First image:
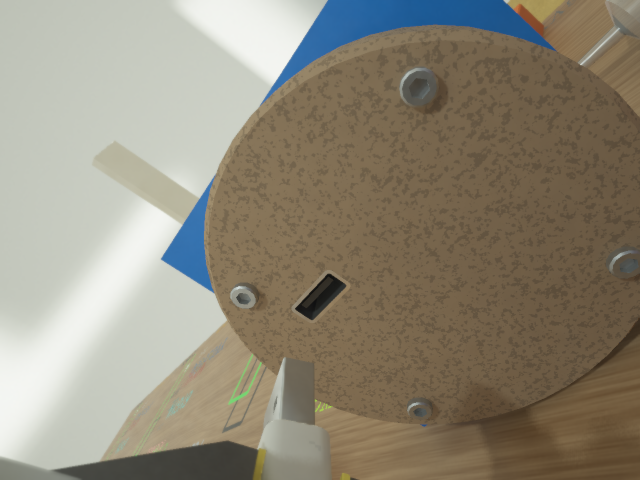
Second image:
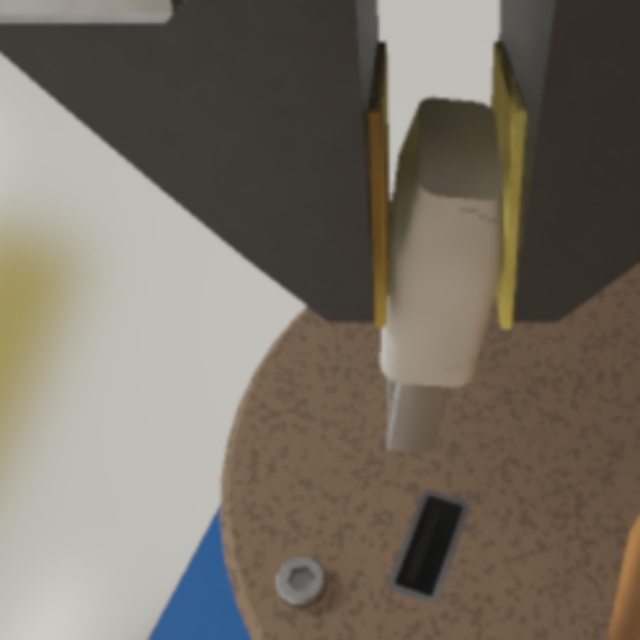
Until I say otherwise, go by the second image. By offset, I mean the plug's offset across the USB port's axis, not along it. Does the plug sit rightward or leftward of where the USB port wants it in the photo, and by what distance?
Leftward, 2.3 mm

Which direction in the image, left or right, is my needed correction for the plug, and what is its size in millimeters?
Right, 2.3 mm

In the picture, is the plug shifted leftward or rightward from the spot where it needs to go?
It's shifted leftward.

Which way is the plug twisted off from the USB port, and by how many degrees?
Counterclockwise, 20°

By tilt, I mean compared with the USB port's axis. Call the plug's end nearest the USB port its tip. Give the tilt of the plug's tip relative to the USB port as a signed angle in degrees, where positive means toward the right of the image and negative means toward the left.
-7°

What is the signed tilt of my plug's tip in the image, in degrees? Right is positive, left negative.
-7°

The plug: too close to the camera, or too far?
Too far

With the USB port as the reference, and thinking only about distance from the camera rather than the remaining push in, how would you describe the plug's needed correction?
Closer to the camera

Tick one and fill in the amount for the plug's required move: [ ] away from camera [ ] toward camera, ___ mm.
Toward camera, 3.1 mm

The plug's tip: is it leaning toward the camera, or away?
toward

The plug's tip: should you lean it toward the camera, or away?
away

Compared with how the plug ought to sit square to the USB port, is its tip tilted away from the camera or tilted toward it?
Toward it
